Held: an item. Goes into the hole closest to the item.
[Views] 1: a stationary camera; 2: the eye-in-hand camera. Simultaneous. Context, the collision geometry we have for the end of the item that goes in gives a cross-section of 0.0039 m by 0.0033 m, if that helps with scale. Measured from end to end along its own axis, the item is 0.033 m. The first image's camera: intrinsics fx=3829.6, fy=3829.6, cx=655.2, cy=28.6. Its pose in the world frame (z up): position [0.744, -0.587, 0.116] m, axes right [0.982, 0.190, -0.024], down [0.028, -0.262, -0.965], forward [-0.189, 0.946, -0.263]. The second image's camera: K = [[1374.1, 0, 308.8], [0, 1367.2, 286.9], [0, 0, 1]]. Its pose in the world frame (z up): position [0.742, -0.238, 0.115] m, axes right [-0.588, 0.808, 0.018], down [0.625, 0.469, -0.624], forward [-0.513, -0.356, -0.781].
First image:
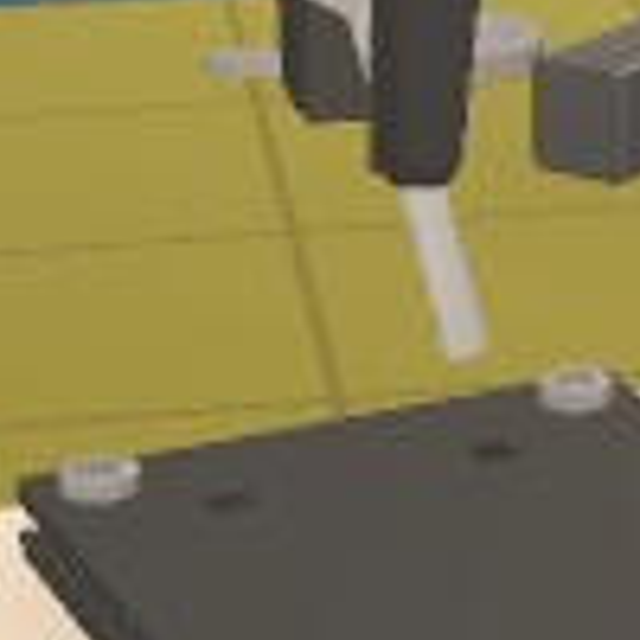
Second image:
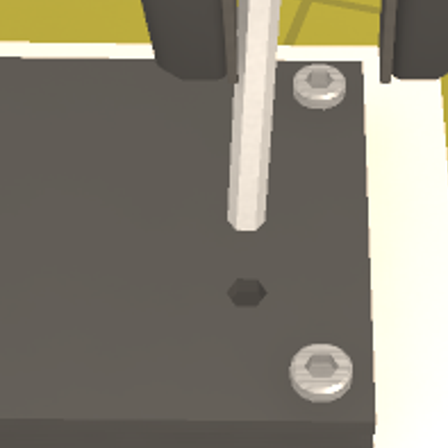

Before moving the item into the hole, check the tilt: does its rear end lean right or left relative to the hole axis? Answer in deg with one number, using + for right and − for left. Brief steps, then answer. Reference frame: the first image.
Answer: Tip at (466, 353)
10 mm back along its center line: (435, 243)
If it were straight, that would be at (461, 238)
The difference has a component of 26.3 px left
At about 12.2 px/mm, that's 26.3 / 12.2 = 2.2 mm
Its rear end leans asin(2.2 / 10) = 13° that way, so its tip points right
So: -13

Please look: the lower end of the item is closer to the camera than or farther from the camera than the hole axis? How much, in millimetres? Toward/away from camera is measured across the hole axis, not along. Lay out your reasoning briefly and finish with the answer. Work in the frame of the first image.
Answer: The first image: tip at (466, 353), hole at (494, 451)
The second image: tip at (245, 222), hole at (246, 292)
Let g be the gap along the axis, d the offset away from the first image's camera, and s the offset to the right in the first image
s ≈ -2.0 mm
In the first image it looks 8.1 mm out along the axis: 0.93 g + 0.37 d = 8.1
In the second image it looks 0.1 mm across the axis (right is positive): 0.91 d - 0.42 s = 0.1
Solving: g = 9.0 mm, d = -0.8 mm
So: Closer, 0.8 mm

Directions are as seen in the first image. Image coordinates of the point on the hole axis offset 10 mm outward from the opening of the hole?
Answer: (489, 338)

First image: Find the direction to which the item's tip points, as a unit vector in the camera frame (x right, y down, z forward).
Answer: [0.24, 0.93, 0.29]

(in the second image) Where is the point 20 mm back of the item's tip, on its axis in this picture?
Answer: (256, 54)

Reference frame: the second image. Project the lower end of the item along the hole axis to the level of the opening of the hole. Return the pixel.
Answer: (247, 277)

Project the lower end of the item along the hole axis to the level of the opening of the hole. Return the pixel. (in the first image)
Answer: (470, 456)

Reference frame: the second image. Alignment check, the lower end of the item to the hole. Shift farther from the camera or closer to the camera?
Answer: Closer
